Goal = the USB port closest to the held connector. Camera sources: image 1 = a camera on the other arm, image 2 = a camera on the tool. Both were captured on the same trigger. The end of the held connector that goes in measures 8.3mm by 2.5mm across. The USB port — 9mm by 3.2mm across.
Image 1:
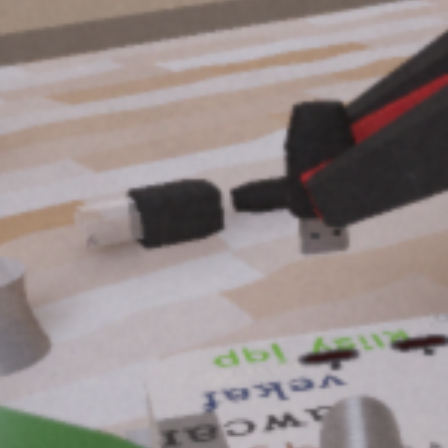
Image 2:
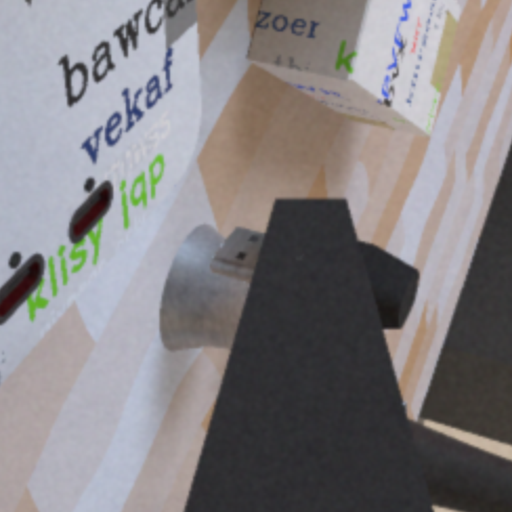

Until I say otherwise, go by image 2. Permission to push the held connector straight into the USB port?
Yes. It's lined up and straight, so slide it straight in.
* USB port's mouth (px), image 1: x=329, y=356
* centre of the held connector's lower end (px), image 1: x=324, y=251
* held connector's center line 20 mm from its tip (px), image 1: x=319, y=132
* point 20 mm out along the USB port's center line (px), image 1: x=324, y=247
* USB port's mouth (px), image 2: x=91, y=211
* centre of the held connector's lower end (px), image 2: x=223, y=248
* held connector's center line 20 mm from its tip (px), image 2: x=373, y=289
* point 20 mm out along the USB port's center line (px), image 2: x=228, y=248
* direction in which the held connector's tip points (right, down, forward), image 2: [-0.92, -0.20, 0.33]
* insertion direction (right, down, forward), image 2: [-0.92, -0.20, 0.33]
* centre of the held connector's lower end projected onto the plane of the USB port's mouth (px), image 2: x=91, y=212
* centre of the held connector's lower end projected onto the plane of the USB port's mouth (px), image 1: x=329, y=356
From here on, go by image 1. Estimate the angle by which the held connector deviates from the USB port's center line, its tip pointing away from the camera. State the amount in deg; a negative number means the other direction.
0
